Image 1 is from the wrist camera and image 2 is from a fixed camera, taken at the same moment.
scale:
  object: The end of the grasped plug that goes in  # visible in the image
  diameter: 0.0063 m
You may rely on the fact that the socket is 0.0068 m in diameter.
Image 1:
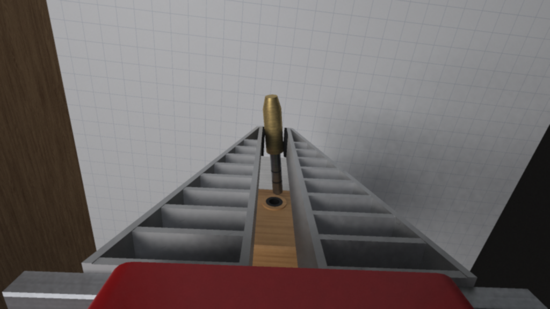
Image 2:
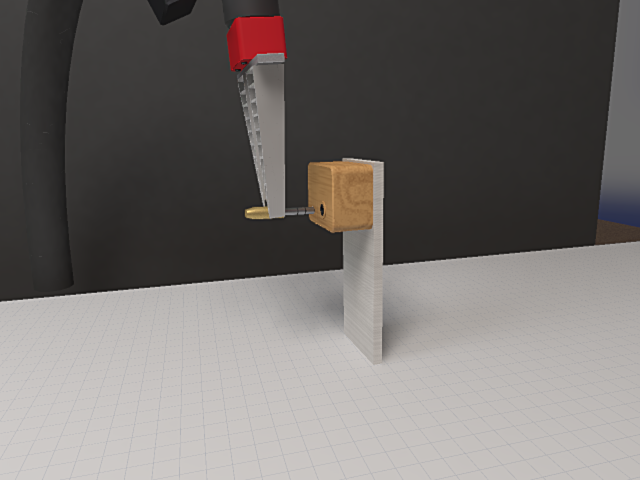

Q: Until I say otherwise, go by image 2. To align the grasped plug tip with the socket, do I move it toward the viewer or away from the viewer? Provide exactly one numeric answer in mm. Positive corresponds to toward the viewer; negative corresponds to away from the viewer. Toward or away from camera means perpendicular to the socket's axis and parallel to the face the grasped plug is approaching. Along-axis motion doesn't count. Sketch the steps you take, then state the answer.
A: Image 2: tip at (314, 210), socket at (322, 209)
Image 1: tip at (277, 192), socket at (274, 201)
Let g be the gap along the axis, d the offset away from image 2's camera, and s the offset downward in image 2
s ≈ -0.3 mm
In image 2 it looks 7.2 mm out along the axis: 0.95 g + 0.31 d = 7.2
In image 1 it looks 1.9 mm across the axis (right is positive): 0.98 d - 0.18 s = 1.9
Solving: g = 7.0 mm, d = 1.9 mm
So: +1.9

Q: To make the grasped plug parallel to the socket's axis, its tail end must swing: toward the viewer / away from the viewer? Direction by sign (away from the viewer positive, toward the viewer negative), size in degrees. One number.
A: +7

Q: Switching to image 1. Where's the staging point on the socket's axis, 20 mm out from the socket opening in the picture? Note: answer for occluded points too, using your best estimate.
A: (276, 174)

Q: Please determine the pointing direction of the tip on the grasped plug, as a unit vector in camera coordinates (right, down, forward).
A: [0.06, 0.89, 0.46]

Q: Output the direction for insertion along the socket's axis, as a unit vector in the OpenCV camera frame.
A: [-0.06, 0.90, 0.43]

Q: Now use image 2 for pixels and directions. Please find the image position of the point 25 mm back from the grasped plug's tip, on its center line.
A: (288, 211)

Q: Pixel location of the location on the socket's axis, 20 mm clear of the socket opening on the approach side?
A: (300, 211)

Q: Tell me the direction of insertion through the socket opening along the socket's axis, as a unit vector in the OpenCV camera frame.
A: [0.95, -0.08, 0.30]

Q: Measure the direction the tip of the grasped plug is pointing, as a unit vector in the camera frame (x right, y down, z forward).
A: [0.91, -0.07, 0.42]

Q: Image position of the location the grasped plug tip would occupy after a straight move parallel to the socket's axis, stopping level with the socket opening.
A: (321, 209)

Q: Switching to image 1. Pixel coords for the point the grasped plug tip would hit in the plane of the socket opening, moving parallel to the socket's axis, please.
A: (277, 201)
